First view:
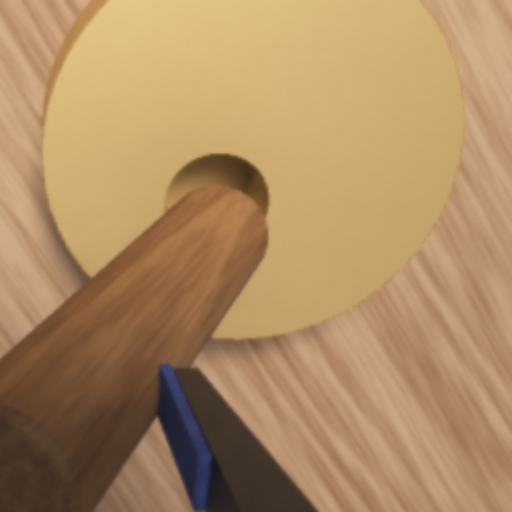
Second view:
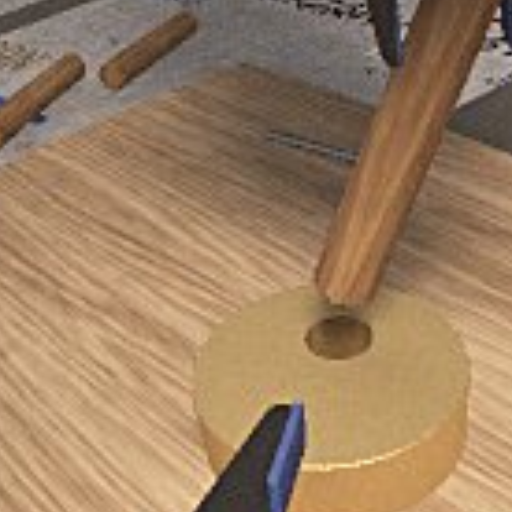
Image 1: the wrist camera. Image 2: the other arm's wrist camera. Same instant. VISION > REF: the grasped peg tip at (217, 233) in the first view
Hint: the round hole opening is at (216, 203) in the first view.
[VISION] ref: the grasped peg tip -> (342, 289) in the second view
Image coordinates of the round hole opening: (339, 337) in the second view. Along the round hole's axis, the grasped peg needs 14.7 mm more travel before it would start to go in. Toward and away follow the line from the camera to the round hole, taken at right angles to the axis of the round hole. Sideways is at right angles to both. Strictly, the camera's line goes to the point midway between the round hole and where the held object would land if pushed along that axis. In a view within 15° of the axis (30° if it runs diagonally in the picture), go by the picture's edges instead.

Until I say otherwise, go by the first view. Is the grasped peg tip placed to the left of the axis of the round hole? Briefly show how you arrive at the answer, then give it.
Tip at (217, 233), round hole at (216, 203)
Gap along the axis ≈ 14.7 mm
Pushed straight in, it lands at (205, 207)
Its miss has a component of 12.0 px left
Scale that way ≈ 5.8 px/mm
Offset = 12.0 / 5.8 = 2.1 mm
Final answer: yes

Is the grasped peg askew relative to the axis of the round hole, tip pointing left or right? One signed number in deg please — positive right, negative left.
18

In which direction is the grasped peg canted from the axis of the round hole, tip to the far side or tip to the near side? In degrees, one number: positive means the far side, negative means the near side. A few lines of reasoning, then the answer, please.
Tip at (217, 233)
50 mm back along its center line: (123, 341)
If it were straight, that would be at (285, 365)
The difference has a component of 78.4 px to the near side
At about 7.71 px/mm, that's 78.4 / 7.71 = 10.2 mm
Its tail end leans asin(10.2 / 50) = 12° that way, so its tip points to the far side
Final answer: 12
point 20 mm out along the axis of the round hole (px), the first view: (236, 239)
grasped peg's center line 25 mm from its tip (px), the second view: (375, 207)
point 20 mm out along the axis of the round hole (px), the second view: (334, 275)
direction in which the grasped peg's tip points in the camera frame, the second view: [-0.37, 0.78, 0.50]
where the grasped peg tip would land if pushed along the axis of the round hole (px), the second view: (345, 334)
